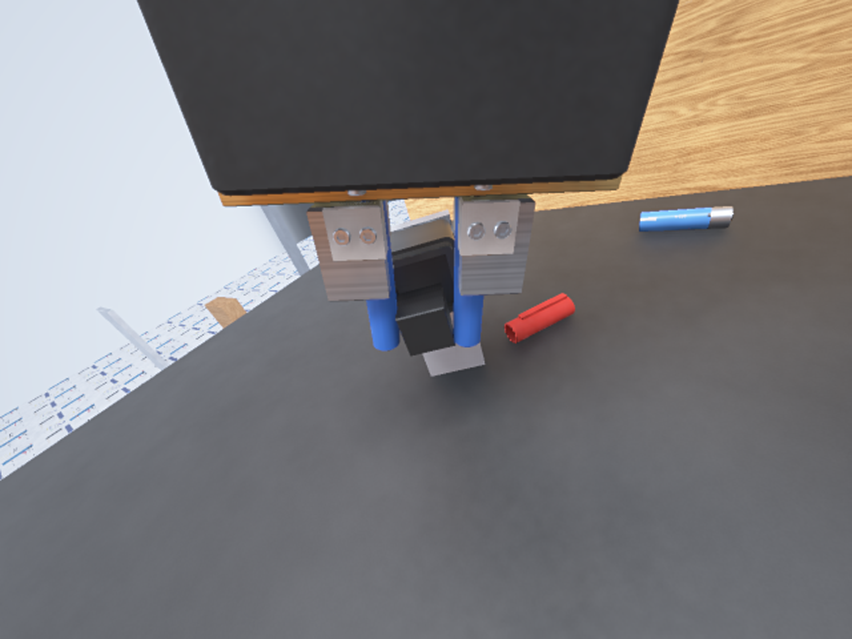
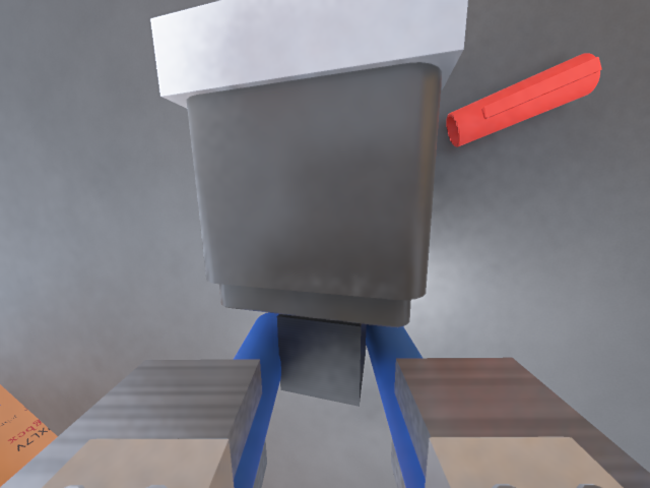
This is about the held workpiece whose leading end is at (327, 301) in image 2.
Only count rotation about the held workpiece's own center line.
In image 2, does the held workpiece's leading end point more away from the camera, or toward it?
toward

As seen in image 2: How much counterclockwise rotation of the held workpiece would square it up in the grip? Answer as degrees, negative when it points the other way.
+14

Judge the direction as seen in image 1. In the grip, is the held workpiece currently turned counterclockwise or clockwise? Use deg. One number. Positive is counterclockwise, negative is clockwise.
+14

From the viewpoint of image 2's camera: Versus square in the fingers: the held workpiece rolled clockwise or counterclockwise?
clockwise

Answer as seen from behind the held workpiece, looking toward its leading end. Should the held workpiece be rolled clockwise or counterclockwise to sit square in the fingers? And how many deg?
14° clockwise
